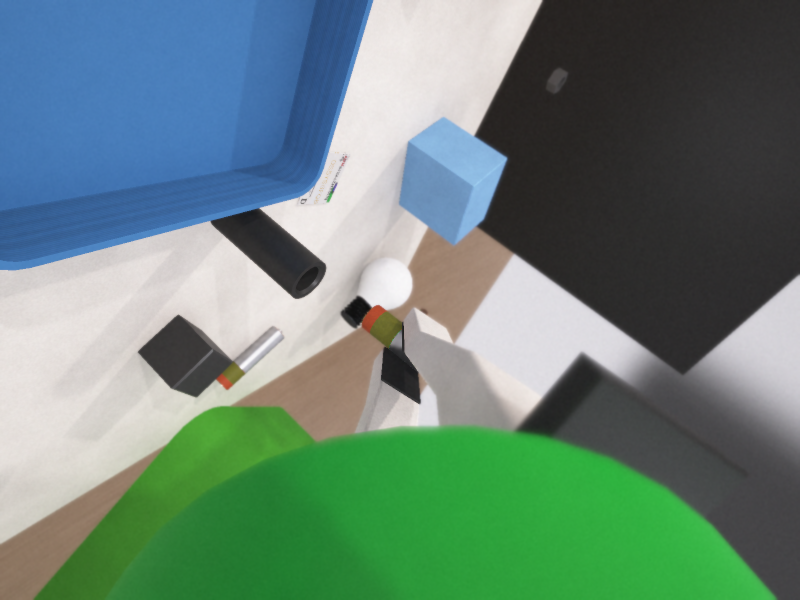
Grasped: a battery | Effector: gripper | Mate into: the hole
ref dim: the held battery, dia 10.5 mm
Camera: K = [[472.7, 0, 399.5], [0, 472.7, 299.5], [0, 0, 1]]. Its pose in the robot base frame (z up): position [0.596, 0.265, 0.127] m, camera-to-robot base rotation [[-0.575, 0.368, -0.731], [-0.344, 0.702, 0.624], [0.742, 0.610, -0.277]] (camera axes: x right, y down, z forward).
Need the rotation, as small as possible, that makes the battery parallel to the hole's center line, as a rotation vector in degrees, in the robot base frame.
[-2, 1, 0]

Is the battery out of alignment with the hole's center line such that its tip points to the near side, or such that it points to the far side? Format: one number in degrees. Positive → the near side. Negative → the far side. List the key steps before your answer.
Tip at (370, 315)
10 mm back along its center line: (390, 332)
If it were straight, that would be at (390, 332)
The difference has a component of 0.1 px to the near side
At about 0.69 px/mm, that's 0.1 / 0.69 = 0.1 mm
Its rear end leans asin(0.1 / 10) = 1° that way, so its tip points to the far side
Answer: -1

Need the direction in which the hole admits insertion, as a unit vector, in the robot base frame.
[0.00, 0.00, -1.00]

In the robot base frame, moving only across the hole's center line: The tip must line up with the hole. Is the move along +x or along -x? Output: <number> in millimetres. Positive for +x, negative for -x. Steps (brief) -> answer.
Move toward the bottom of the picture ≈ 4.8 mm, along [0.71, 0.70, 0.00]
Move to the far side ≈ -1.5 mm, along [-0.70, 0.71, 0.00]
x: 4.8 × 0.71 + -1.5 × -0.7 = 4.5 mm
Answer: 4.5

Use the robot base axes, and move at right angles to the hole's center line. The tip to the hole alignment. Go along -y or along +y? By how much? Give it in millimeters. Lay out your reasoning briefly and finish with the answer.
Move toward the bottom of the picture ≈ 4.8 mm, along [0.71, 0.70, 0.00]
Move to the far side ≈ -1.5 mm, along [-0.70, 0.71, 0.00]
y: 4.8 × 0.7 + -1.5 × 0.71 = 2.3 mm
Answer: +y, 2.3 mm
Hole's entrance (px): (309, 280)
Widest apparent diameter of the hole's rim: 30 px
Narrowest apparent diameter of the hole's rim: 13 px
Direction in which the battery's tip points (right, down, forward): [-0.77, -0.58, 0.29]
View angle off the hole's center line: 64°
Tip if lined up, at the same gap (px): (360, 324)
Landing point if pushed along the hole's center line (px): (319, 272)
